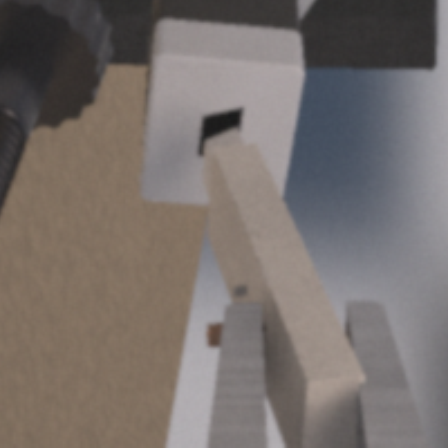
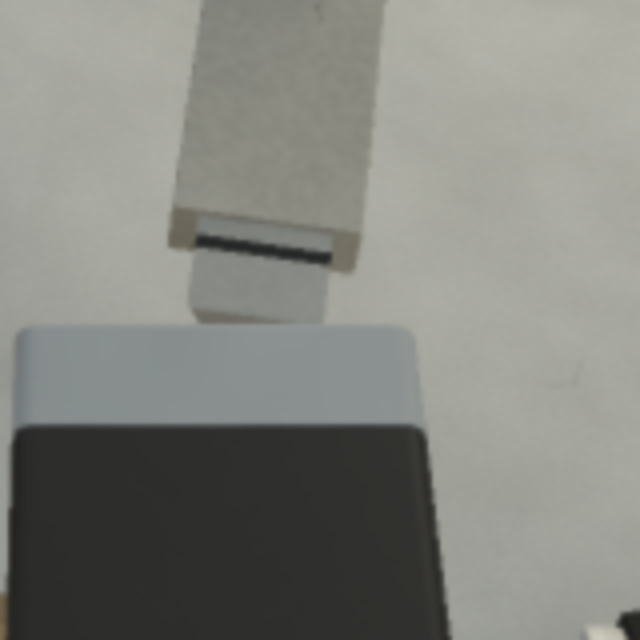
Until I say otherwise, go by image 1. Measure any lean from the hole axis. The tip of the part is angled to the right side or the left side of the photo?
It is angled to the left side.
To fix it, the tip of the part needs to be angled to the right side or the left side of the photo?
It needs to be angled to the right side.
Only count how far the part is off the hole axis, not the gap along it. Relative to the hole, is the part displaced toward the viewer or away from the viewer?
Toward the viewer
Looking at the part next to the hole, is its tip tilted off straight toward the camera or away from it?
Its tip is tilted off away from the camera.
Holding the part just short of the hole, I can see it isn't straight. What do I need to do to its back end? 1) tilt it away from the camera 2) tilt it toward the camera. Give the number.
1
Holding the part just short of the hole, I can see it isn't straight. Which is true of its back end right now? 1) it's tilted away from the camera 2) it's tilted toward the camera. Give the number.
2
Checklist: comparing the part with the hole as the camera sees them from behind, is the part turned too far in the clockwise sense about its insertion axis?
No
